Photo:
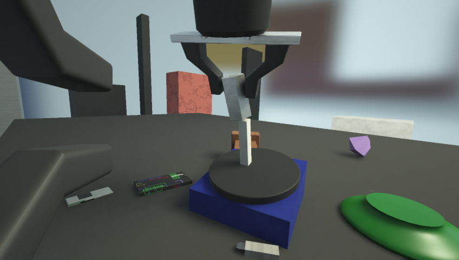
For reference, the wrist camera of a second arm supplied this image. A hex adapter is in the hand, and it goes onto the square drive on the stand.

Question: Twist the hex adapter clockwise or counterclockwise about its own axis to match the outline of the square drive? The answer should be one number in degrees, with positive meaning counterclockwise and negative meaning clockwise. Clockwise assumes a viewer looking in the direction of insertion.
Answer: -5
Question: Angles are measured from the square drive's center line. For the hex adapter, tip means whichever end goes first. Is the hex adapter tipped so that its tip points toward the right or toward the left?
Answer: Its tip points toward the right.
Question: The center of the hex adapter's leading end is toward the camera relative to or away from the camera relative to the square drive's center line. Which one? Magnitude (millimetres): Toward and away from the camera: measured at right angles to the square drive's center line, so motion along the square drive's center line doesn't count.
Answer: Hard to tell from this view: probably between 3.0 mm toward and 12.0 mm away. I'd look again from closer, or from another side.
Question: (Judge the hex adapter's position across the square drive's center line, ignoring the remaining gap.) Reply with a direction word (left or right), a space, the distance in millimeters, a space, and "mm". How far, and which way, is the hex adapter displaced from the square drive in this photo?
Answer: left 3.8 mm
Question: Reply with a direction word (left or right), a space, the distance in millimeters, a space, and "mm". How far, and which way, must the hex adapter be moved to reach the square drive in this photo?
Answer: right 3.8 mm
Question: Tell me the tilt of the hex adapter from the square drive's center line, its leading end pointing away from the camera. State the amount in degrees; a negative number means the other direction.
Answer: 2
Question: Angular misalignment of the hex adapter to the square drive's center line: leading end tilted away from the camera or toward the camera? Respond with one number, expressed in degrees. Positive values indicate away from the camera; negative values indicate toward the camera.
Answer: 2
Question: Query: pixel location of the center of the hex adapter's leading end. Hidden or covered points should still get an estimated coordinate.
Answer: (240,116)
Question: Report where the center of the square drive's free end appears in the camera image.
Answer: (244,119)
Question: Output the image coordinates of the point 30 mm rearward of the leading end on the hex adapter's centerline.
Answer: (234,86)
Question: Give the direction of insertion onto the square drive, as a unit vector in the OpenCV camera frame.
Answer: [0.06, 0.94, 0.34]
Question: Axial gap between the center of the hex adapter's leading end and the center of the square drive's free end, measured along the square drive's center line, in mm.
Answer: 3.2 mm
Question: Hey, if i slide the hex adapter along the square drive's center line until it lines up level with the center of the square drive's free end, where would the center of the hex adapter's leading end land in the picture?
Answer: (240,119)
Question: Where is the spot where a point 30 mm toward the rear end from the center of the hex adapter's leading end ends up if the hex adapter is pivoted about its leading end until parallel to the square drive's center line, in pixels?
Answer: (238,85)
